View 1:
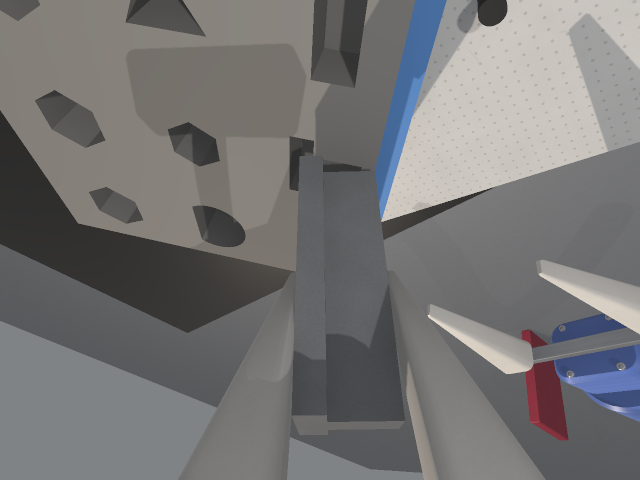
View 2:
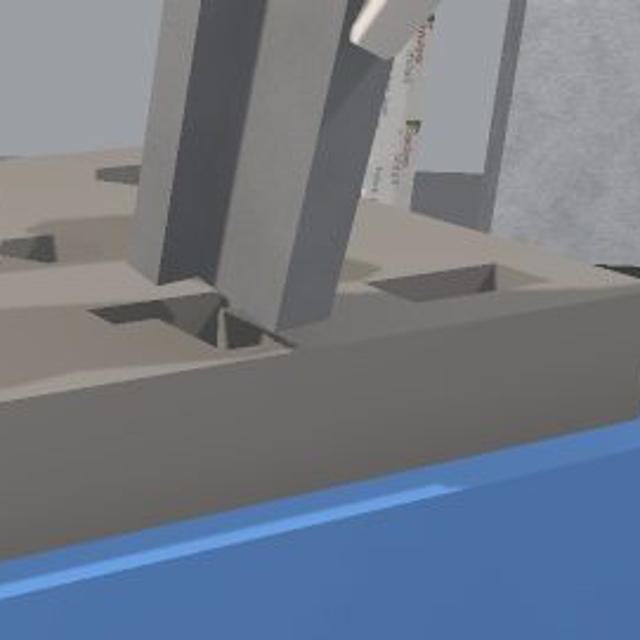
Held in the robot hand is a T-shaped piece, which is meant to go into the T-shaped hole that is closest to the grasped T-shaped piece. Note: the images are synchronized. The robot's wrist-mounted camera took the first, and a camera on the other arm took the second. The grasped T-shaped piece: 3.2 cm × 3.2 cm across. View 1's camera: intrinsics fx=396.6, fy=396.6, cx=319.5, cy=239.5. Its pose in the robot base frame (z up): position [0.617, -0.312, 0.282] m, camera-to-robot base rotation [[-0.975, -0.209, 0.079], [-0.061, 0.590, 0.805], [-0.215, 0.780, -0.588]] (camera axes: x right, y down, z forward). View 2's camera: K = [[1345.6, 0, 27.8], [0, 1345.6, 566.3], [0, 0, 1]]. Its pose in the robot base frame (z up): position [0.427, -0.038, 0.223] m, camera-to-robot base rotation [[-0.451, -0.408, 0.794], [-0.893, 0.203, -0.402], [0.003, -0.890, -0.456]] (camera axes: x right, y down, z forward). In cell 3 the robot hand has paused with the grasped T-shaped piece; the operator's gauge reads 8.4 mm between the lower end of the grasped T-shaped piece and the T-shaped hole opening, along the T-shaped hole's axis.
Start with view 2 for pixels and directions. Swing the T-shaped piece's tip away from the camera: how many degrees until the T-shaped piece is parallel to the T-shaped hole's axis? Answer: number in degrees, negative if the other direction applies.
-11
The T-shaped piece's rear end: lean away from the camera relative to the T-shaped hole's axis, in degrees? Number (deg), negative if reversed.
-11
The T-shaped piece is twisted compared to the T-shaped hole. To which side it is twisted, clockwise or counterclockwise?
Counterclockwise
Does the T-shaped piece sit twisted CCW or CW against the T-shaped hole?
It sits twisted 5° CCW.
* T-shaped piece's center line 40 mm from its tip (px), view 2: (290, 70)
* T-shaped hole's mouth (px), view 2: (204, 321)
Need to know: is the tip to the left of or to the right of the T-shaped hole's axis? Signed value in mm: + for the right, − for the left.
7
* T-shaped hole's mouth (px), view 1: (324, 171)
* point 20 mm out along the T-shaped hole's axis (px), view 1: (314, 202)
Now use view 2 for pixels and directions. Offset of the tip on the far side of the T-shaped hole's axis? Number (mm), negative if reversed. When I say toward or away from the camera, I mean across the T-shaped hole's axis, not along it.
-4
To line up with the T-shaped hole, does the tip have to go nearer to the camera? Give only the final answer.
no
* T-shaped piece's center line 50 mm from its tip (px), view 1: (342, 280)
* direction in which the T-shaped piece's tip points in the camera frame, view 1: [-0.01, -0.82, 0.57]
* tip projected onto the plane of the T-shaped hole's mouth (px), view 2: (243, 329)
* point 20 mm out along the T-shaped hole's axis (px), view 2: (211, 216)
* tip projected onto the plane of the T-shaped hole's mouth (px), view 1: (341, 169)
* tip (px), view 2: (246, 286)
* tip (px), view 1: (337, 182)
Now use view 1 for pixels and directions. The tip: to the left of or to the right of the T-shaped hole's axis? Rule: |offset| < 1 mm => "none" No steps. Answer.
right
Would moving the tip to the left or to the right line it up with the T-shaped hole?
left
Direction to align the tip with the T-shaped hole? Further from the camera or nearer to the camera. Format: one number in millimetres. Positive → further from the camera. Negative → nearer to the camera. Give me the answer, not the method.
4
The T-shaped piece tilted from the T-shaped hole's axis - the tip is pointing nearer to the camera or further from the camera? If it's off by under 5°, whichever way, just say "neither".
neither
